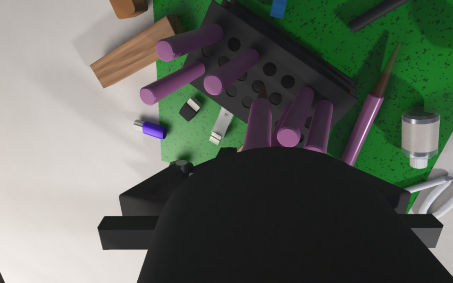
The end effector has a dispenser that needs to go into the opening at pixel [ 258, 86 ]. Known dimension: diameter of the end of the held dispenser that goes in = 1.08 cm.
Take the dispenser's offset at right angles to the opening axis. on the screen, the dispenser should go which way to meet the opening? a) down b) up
a
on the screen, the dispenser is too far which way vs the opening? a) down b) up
b
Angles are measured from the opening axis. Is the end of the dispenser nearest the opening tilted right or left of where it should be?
left
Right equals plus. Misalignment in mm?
9.4 mm
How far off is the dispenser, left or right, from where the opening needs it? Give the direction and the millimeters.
9.4 mm right
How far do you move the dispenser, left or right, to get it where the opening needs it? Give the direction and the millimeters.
9.4 mm left
